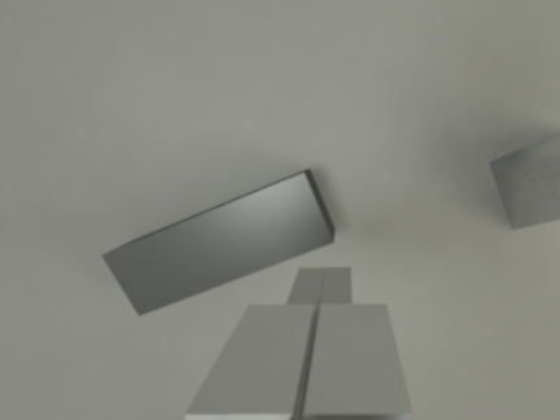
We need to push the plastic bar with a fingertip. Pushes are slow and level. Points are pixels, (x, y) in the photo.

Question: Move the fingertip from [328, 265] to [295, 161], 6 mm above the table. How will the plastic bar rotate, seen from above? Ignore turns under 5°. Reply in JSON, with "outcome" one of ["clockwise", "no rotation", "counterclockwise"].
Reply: {"outcome": "counterclockwise"}
